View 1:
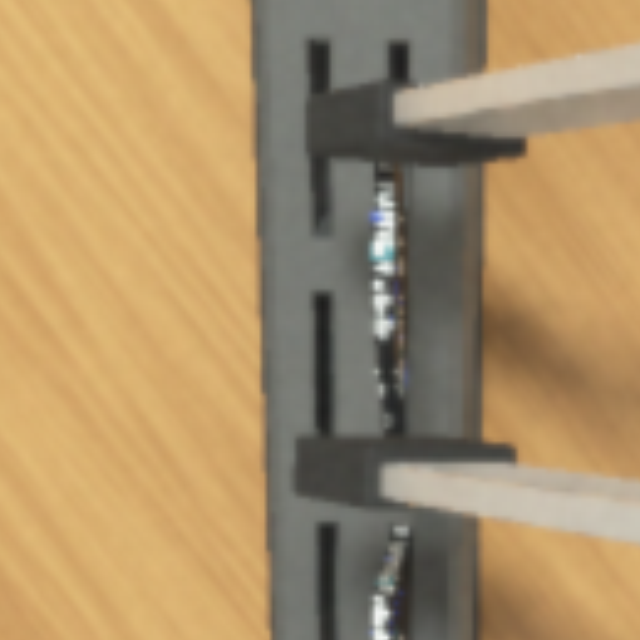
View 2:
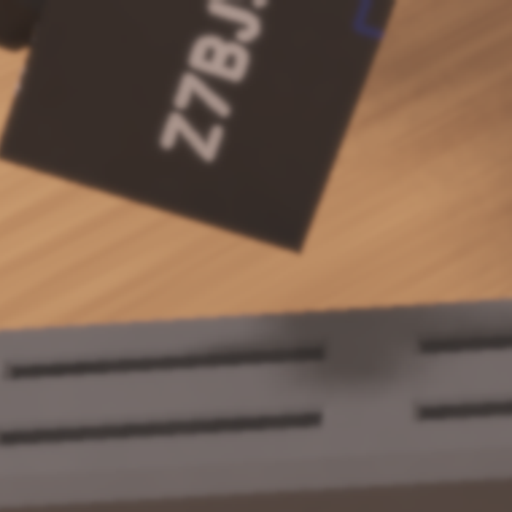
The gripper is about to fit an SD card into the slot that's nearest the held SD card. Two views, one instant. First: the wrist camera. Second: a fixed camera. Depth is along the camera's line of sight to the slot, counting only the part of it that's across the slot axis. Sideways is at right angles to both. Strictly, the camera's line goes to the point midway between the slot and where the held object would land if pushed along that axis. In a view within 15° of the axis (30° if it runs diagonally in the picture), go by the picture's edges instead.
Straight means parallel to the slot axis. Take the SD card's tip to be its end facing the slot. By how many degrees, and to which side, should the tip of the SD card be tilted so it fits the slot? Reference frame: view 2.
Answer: 24° to the right
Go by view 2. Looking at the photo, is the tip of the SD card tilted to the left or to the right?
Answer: To the left.
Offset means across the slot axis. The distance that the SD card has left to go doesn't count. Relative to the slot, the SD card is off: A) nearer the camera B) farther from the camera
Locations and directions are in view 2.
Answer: B
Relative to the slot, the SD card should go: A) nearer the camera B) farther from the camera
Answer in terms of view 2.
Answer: A
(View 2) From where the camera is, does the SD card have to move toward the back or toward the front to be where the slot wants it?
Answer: front
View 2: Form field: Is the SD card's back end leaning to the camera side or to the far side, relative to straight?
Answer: The back end leans 3° to the far side.
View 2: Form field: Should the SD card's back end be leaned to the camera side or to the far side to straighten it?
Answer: The back end should be leaned 3° to the camera side.
